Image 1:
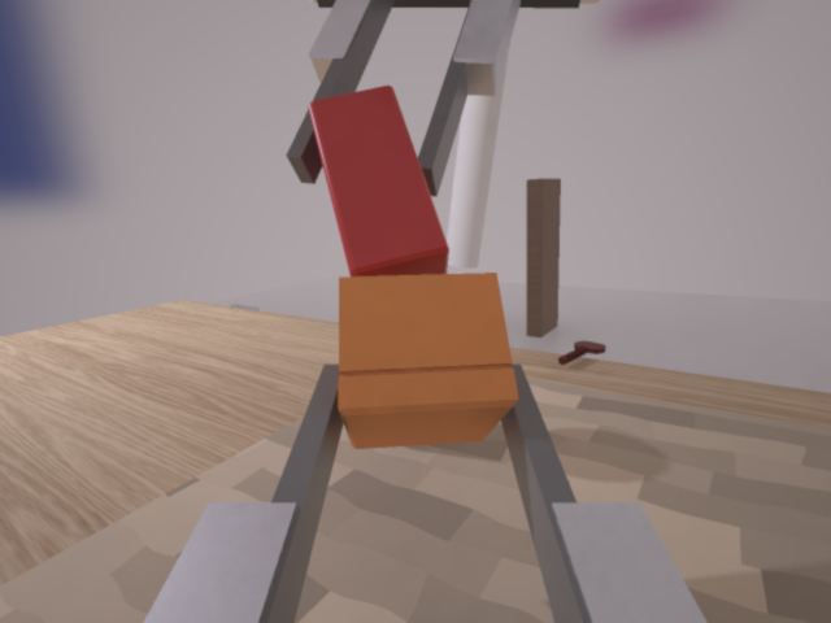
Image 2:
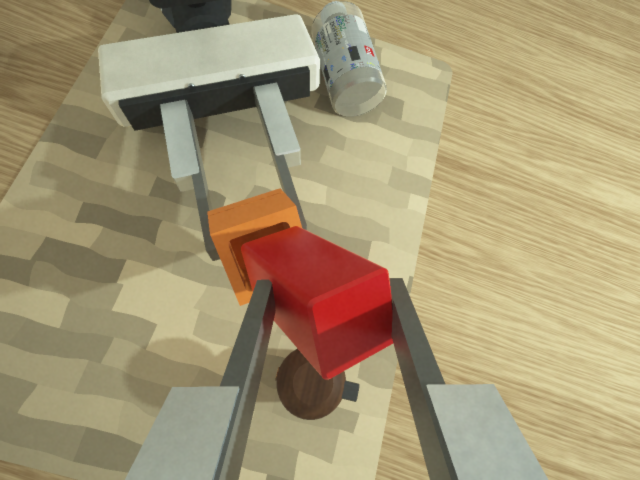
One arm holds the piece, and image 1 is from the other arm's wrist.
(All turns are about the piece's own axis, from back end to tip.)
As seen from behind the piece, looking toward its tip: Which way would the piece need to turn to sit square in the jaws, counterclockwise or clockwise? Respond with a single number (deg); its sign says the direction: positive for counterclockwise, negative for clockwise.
-10

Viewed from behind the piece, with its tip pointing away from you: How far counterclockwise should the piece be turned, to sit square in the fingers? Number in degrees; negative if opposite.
-10

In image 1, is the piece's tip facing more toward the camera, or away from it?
toward

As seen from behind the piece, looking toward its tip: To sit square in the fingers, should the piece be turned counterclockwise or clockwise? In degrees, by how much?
clockwise, 10°

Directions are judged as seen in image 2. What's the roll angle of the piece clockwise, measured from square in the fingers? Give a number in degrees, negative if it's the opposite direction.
-10

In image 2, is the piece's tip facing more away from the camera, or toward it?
away
